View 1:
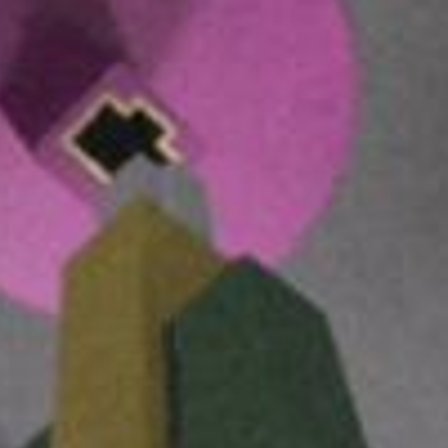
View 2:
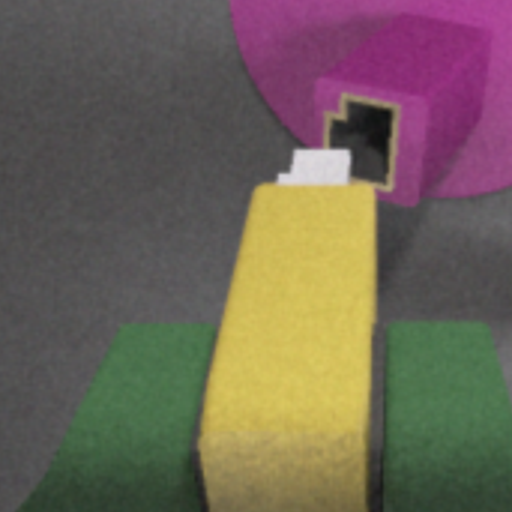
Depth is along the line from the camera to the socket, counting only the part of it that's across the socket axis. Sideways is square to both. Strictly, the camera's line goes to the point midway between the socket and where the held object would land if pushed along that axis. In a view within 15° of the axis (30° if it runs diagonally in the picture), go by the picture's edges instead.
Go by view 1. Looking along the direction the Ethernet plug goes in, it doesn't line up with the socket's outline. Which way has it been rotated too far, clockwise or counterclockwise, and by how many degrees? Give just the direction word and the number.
counterclockwise 5
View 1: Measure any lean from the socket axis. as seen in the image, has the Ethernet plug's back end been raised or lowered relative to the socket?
it's been lowered.
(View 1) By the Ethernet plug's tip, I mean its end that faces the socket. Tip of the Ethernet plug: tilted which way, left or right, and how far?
13° to the right
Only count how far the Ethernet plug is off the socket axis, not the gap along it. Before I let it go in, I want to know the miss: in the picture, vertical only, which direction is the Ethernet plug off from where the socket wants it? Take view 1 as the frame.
Down
